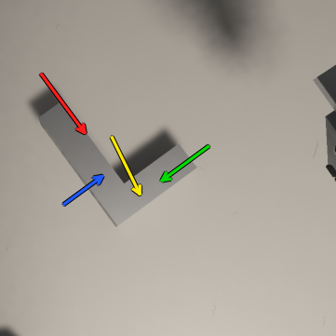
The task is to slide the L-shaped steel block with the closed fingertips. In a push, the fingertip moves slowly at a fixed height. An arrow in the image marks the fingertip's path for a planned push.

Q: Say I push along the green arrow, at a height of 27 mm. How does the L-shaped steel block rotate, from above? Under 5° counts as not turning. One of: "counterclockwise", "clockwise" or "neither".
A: clockwise
